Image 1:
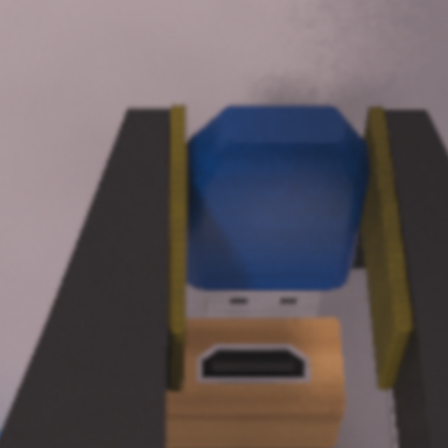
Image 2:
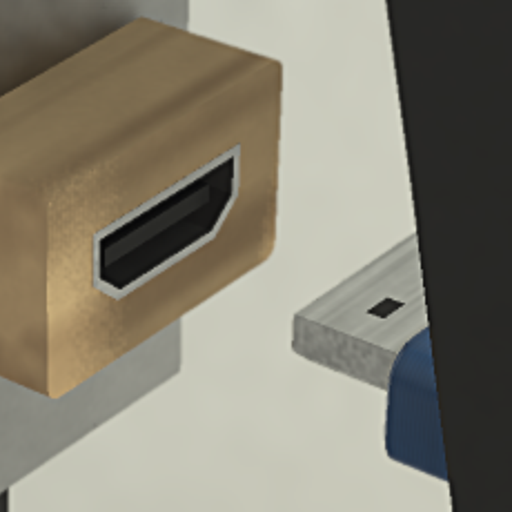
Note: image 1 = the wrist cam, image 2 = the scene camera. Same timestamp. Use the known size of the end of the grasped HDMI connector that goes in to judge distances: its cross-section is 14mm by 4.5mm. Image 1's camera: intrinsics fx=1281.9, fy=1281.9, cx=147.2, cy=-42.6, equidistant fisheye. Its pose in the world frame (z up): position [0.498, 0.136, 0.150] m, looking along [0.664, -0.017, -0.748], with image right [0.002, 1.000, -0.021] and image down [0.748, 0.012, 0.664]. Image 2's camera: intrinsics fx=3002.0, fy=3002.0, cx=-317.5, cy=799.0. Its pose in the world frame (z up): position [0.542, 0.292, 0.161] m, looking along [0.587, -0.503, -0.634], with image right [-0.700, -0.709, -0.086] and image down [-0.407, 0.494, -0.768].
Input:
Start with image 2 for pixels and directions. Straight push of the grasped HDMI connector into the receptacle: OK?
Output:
Yes. It's lined up and straight, so slide it straight in.
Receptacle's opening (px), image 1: [253, 363]
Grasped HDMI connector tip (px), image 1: [260, 304]
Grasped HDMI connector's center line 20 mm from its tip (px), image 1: [272, 211]
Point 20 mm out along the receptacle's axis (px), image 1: [263, 284]
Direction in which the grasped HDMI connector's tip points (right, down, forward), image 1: [0.00, 0.75, 0.66]
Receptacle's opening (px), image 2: [166, 228]
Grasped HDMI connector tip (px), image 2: [355, 298]
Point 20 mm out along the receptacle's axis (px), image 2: [417, 321]
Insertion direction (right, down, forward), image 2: [-0.70, -0.41, 0.59]
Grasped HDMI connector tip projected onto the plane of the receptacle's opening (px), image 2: [166, 228]
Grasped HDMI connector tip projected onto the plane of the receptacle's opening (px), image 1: [253, 364]
